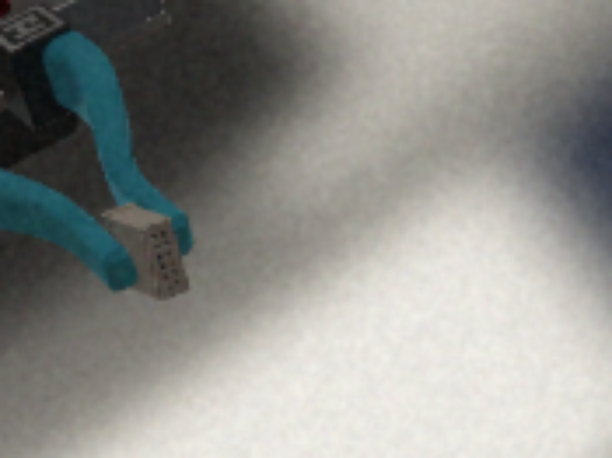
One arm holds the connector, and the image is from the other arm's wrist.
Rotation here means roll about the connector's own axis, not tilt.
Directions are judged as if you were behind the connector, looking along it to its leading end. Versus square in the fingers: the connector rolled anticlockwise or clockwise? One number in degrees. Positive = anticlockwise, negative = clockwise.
8
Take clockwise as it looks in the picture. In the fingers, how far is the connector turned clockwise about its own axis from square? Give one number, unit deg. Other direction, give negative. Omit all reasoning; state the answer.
8
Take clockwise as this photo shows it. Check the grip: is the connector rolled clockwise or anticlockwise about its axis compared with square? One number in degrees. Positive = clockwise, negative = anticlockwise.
8
